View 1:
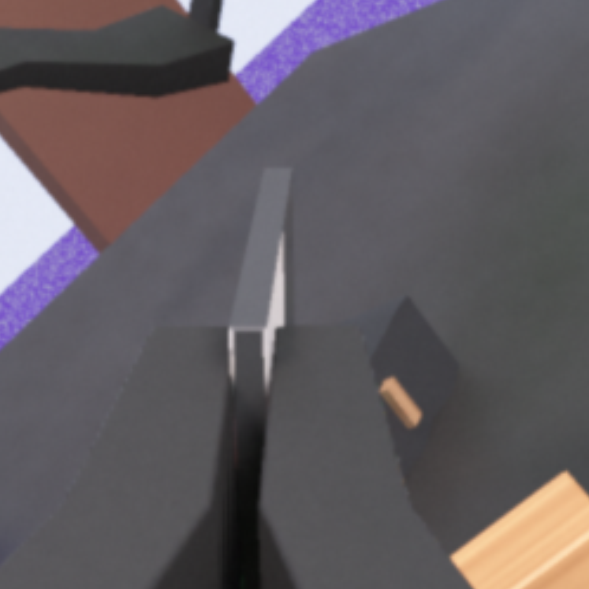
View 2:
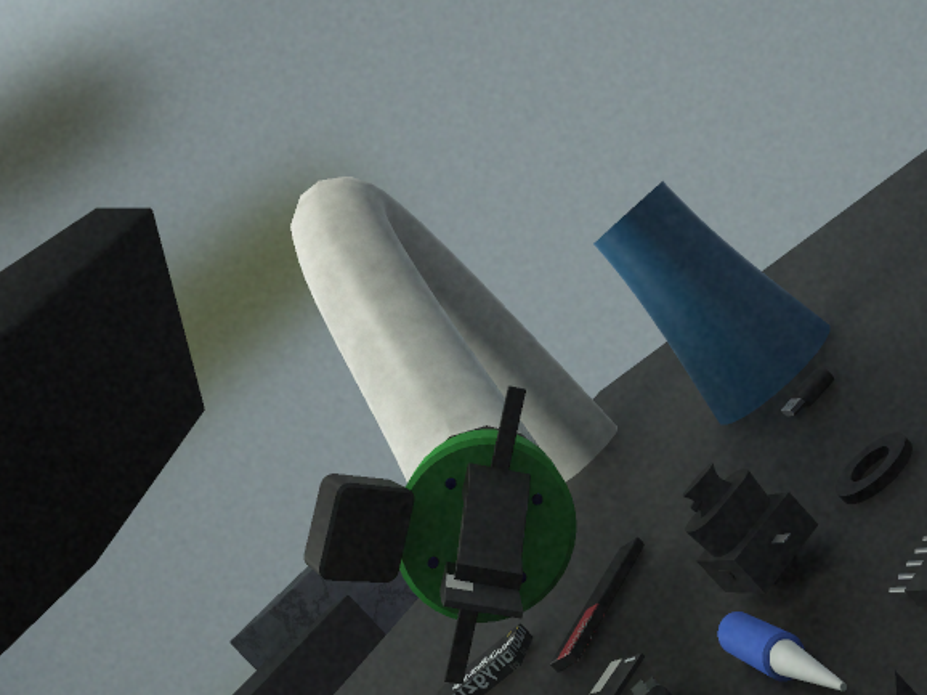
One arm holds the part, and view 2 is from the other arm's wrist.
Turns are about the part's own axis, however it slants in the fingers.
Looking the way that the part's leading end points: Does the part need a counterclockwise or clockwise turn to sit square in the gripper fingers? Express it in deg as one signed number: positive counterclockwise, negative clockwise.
0
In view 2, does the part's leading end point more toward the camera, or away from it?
toward
